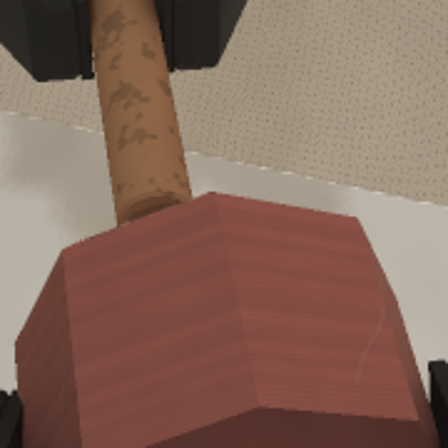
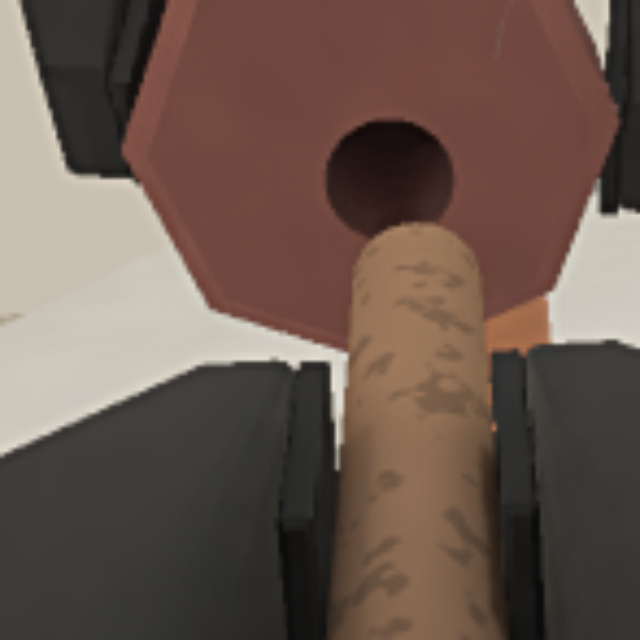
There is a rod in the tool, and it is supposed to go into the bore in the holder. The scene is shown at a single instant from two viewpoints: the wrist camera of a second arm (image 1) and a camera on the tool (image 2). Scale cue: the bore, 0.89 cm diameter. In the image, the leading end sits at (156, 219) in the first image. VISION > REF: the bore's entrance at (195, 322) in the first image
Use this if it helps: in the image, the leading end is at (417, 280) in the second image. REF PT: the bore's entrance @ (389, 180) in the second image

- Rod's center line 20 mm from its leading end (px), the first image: (133, 82)
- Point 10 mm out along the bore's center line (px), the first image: (180, 239)
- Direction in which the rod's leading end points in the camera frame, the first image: [0.20, 0.77, -0.60]
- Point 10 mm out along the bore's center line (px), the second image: (387, 230)
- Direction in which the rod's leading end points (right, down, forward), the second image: [-0.04, -0.30, 0.95]
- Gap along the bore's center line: 14.3 mm
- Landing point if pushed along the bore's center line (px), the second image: (417, 205)
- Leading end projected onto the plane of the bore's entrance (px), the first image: (176, 336)

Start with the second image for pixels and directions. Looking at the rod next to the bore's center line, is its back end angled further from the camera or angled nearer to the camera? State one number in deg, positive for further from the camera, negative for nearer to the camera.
0

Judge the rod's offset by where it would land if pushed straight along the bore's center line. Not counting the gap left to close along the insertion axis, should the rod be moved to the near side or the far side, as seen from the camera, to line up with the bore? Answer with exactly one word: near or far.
near

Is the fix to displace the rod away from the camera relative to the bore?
No
